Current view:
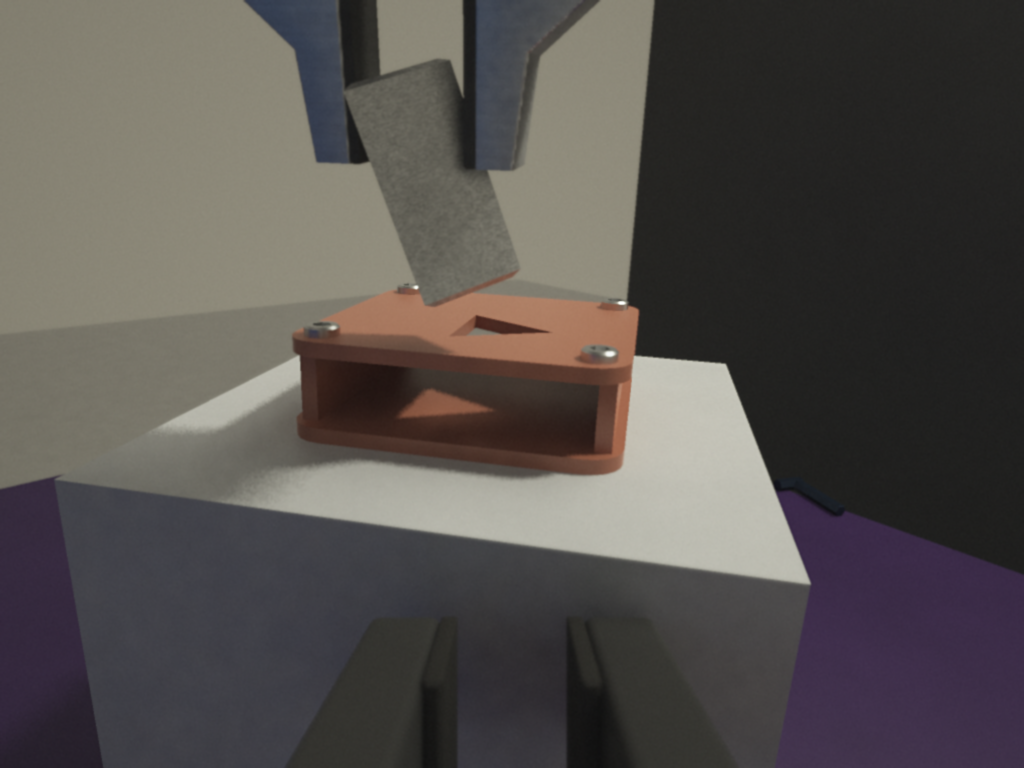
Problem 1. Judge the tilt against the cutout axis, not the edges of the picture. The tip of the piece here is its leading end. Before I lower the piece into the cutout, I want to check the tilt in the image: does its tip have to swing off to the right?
No
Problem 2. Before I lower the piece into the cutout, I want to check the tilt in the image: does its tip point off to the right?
Yes
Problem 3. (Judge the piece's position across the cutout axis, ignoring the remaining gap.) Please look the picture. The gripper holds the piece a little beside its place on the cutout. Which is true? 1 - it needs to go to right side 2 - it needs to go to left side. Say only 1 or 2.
1
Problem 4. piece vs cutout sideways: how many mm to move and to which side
4.6 mm, right
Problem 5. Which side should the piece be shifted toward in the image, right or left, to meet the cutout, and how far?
Right, 4.6 mm
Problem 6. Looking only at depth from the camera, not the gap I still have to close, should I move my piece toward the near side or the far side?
Toward the far side.
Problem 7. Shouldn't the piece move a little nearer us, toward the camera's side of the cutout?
No
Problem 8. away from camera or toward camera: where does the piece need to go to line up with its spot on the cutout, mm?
away from camera, 16.8 mm
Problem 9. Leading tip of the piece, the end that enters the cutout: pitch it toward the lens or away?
Away
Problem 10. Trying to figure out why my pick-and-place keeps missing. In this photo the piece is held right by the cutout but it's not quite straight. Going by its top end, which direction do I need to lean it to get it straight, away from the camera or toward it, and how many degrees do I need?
Toward the camera, 3°
